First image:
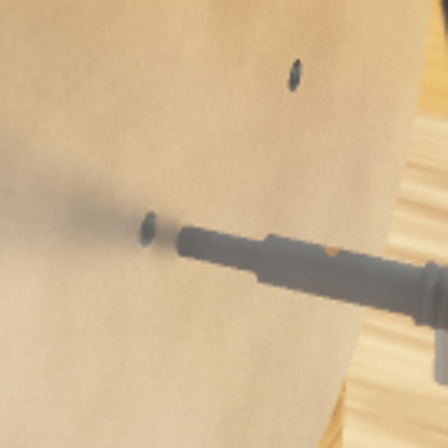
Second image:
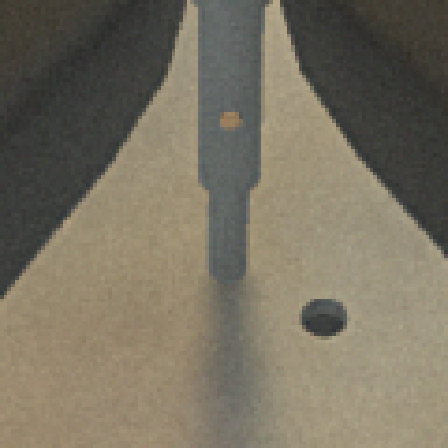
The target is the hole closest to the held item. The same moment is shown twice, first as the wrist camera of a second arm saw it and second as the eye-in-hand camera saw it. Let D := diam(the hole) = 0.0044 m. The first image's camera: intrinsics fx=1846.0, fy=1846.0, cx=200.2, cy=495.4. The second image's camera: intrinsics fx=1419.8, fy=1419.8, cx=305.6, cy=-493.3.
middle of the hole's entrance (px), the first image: [148, 229]
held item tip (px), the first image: [183, 240]
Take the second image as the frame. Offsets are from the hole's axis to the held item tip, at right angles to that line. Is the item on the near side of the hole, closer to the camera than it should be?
No
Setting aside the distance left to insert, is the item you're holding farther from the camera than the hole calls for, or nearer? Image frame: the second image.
Farther
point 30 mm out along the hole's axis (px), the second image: [323, 34]
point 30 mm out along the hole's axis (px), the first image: [394, 284]
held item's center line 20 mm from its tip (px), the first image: [336, 274]
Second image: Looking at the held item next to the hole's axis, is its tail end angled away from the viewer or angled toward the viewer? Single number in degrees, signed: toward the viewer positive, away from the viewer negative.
+1
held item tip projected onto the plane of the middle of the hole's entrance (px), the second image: [228, 269]
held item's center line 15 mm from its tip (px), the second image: [229, 137]
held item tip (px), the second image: [228, 267]
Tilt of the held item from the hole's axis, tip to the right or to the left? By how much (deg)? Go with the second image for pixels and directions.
2° left
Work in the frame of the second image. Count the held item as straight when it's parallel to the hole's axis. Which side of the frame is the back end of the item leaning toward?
Right
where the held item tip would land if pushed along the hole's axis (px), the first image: [181, 240]
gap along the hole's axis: 0 mm
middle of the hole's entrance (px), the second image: [324, 317]
